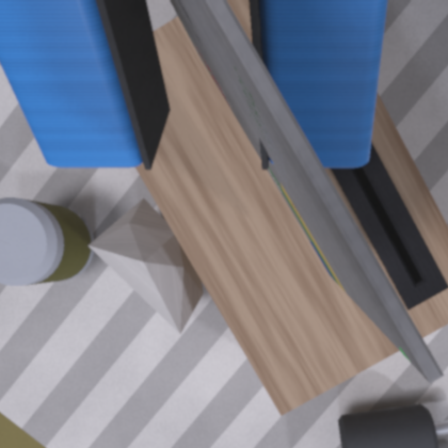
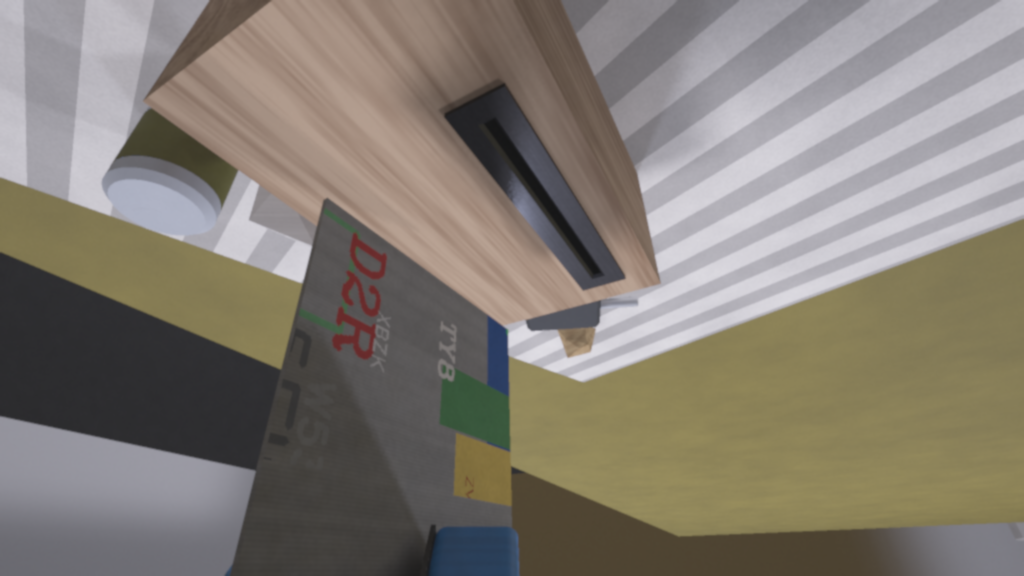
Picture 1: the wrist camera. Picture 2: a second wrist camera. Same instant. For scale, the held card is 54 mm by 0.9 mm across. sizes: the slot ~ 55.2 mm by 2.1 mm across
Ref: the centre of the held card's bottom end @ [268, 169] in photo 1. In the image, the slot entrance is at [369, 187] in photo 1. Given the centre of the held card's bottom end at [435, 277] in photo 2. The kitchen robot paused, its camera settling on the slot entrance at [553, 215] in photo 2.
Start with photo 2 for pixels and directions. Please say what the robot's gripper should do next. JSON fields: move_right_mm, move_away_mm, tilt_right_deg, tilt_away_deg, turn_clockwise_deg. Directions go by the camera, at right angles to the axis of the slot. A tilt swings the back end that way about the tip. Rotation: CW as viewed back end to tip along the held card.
{"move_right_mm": 24.3, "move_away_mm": 1.4, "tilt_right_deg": -1, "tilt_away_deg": -1, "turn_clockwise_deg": 2}

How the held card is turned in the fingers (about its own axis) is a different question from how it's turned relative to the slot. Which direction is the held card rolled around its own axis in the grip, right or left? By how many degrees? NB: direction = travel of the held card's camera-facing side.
Left, 31.1°
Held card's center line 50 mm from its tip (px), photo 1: [244, 109]
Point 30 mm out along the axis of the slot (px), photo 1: [388, 168]
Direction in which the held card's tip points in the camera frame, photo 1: [-0.01, -0.13, 0.99]
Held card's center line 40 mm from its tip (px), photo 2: [418, 501]
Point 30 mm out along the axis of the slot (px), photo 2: [563, 338]
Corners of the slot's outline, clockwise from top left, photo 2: [484, 127], [494, 122], [601, 274], [593, 276]
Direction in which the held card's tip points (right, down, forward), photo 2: [-0.01, -0.85, 0.52]
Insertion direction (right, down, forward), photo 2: [0.00, -0.84, 0.54]
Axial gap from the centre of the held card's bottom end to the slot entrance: 18 mm
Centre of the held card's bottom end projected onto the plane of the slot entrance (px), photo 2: [442, 209]
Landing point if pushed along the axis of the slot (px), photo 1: [273, 180]

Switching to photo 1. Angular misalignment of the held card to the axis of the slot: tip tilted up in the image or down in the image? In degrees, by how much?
Up, 1.2°

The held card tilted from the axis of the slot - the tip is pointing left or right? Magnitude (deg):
Left, 0.8°
